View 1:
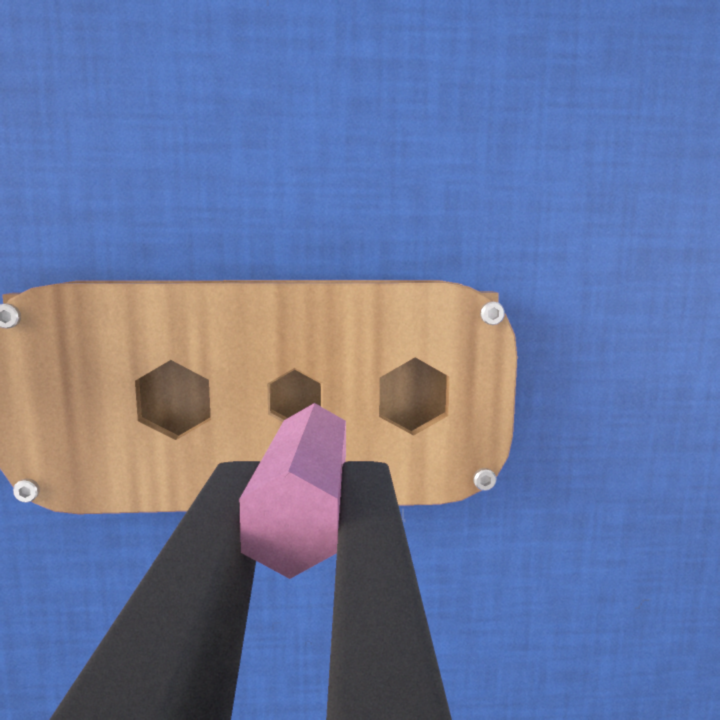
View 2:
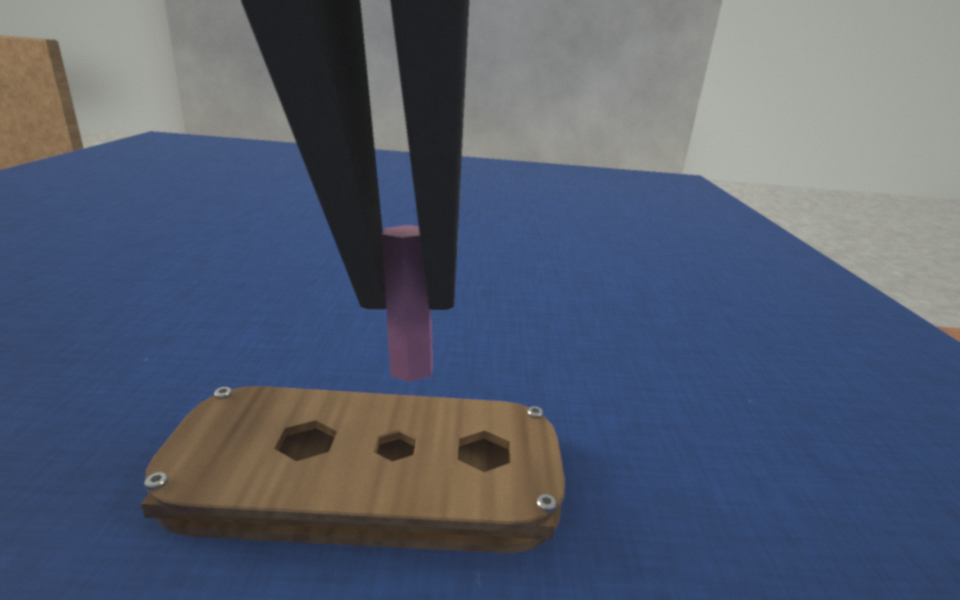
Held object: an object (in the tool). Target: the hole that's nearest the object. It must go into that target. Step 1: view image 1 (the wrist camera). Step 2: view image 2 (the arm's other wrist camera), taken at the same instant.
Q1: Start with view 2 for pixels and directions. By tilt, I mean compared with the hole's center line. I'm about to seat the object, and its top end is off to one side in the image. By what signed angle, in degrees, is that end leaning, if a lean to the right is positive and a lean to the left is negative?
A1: -3°
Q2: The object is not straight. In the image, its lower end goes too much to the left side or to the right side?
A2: right
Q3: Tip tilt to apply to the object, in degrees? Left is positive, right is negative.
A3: +3°
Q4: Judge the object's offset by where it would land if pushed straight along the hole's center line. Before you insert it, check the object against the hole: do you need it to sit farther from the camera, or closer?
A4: Farther
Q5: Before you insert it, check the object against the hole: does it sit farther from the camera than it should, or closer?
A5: Closer
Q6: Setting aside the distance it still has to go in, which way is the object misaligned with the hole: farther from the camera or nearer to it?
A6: Nearer
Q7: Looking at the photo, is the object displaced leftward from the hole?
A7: No
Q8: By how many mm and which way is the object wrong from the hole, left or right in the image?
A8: 3.7 mm right
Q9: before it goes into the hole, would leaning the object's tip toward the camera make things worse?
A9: yes
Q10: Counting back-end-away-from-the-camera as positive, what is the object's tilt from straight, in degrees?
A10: 5 degrees
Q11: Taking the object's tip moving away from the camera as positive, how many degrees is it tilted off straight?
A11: -5°
